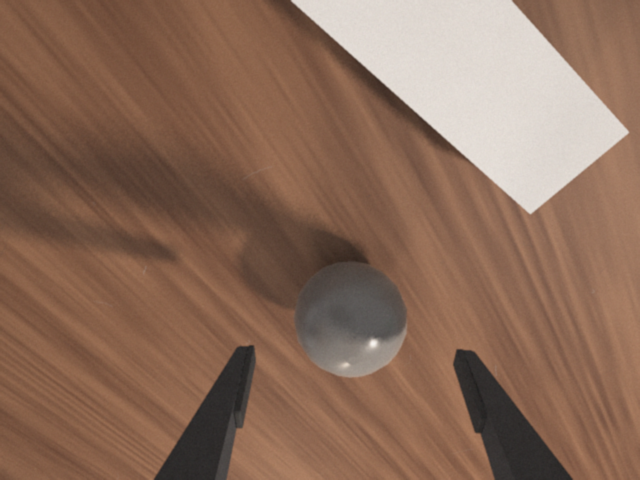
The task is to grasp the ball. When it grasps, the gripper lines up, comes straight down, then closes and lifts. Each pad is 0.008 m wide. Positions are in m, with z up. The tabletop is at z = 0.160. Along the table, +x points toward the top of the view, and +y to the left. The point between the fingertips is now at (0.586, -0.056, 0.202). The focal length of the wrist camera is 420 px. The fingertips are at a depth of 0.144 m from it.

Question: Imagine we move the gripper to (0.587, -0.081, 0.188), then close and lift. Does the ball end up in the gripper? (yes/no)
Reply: no
